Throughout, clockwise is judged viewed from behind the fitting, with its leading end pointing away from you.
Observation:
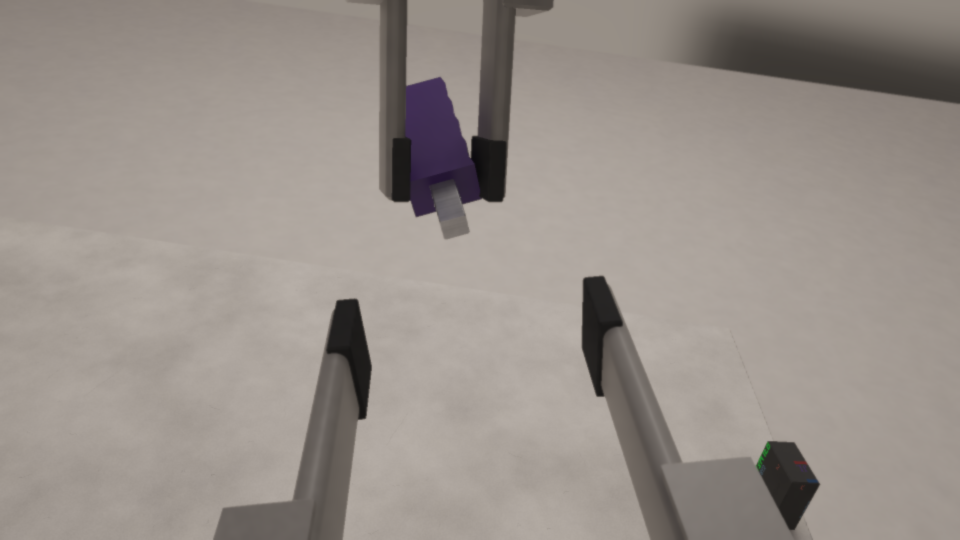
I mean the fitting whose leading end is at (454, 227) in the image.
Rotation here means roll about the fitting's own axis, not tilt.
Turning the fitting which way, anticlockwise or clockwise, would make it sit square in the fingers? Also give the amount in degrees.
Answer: Anticlockwise, 20°
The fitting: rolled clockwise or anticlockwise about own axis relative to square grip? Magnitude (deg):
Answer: Clockwise, 20°
